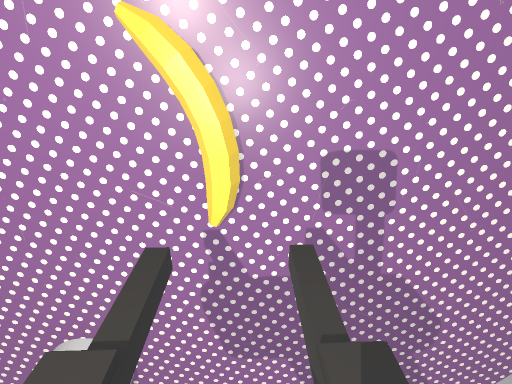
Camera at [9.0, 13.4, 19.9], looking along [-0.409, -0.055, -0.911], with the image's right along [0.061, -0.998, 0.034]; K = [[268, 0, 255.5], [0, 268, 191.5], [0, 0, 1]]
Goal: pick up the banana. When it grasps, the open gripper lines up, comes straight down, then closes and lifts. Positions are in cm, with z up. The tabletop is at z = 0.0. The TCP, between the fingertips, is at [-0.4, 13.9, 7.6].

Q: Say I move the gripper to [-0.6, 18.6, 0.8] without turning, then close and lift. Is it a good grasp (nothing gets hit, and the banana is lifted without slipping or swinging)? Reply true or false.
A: false

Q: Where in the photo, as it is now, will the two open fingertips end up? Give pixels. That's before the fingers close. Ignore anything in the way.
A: [133, 200] and [217, 199]

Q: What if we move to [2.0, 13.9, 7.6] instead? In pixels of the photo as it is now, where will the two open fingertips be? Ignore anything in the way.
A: [168, 217] and [293, 215]

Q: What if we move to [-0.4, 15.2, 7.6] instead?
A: [147, 255] and [264, 252]

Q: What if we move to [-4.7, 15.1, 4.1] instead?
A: [171, 272] and [259, 270]

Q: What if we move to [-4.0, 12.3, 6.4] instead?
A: [204, 290] and [303, 287]
